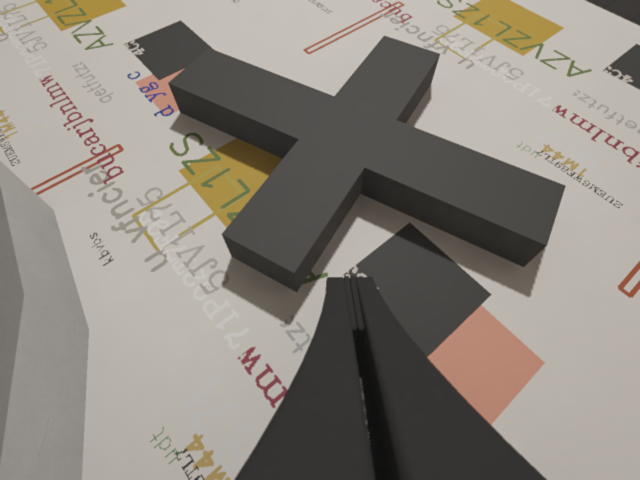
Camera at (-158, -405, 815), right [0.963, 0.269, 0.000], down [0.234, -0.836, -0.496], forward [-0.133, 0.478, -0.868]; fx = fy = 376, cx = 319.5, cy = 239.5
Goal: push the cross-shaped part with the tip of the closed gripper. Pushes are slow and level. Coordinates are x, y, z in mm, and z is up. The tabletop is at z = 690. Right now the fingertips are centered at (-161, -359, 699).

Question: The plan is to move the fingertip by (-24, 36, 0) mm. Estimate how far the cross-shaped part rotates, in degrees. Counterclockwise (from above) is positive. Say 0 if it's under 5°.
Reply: -16

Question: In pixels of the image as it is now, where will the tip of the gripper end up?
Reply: (308, 196)

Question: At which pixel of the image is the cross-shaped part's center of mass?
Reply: (347, 144)

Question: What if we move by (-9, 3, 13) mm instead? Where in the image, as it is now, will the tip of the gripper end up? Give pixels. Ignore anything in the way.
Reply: (325, 265)

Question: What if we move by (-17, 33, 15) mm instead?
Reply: (326, 179)
